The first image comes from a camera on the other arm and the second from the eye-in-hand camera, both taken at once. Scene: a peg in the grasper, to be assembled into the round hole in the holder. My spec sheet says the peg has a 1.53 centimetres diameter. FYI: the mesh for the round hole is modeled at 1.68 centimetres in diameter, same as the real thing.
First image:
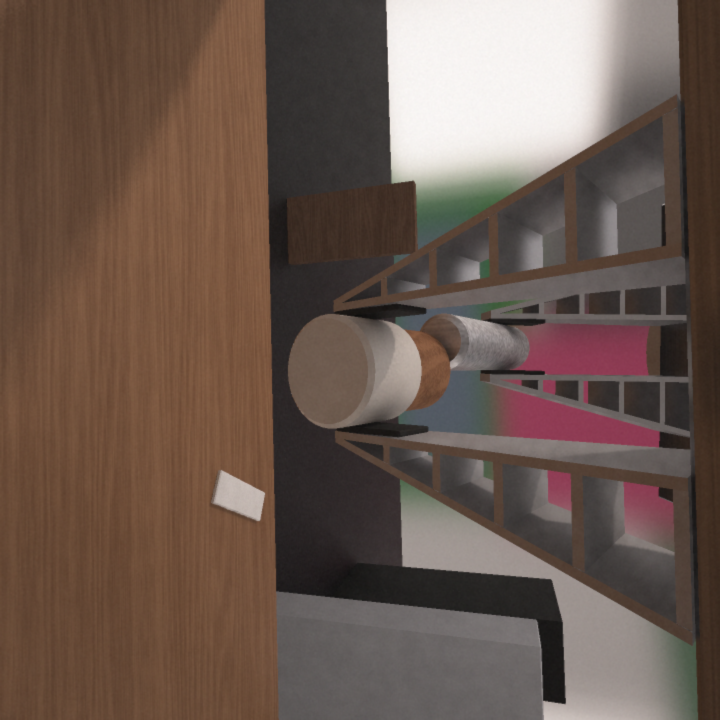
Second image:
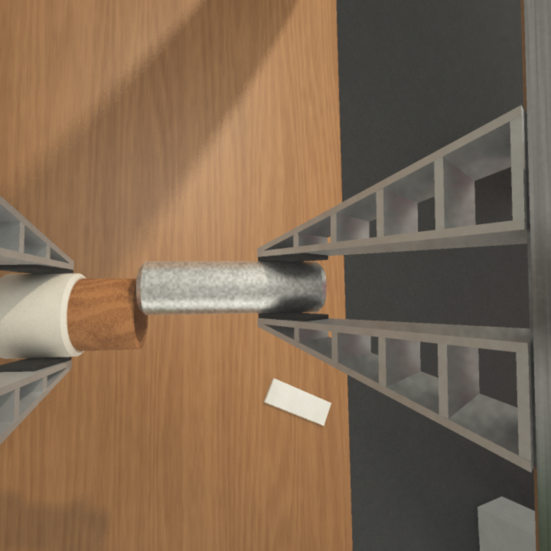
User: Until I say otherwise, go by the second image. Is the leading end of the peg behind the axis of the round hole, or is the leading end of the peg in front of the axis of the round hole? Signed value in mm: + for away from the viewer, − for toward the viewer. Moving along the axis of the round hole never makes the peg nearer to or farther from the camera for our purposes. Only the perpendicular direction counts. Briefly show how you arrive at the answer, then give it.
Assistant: The second image: tip at [141, 288], round hole at [140, 313]
The first image: tip at [439, 341], round hole at [414, 370]
Let g be the gap along the axis, d the offset away from the second image's camera, and s the offset downward in the second image
s ≈ -7.4 mm
In the second image it looks 0.0 mm out along the axis: 0.98 g + 0.22 d + 0.01 s = 0.0
In the first image it looks 6.7 mm out along the axis: 0.51 g - 0.86 d = 6.7
Solving: g = 1.6 mm, d = -6.8 mm
Answer: -6.8
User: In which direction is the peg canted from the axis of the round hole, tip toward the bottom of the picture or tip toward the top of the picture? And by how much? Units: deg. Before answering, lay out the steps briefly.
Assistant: Tip at [141, 288]
50 mm back along its center line: [313, 287]
If it were straight, that would be at [313, 286]
The difference has a component of 0.6 px toward the bottom of the picture
At about 3.32 px/mm, that's 0.6 / 3.32 = 0.2 mm
Its rear end leans asin(0.2 / 50) = 0° that way
Answer: 0 deg
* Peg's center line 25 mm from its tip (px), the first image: [477, 345]
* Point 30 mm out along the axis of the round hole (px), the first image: [462, 369]
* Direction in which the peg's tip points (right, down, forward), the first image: [-0.60, -0.01, -0.80]
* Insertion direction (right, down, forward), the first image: [-0.60, -0.01, -0.80]
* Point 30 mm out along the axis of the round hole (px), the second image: [241, 311]
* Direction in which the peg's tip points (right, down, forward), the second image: [-0.99, 0.00, -0.13]
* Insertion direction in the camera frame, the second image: [-0.99, 0.00, -0.13]
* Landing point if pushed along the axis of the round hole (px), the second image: [135, 288]
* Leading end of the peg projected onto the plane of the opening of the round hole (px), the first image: [436, 341]
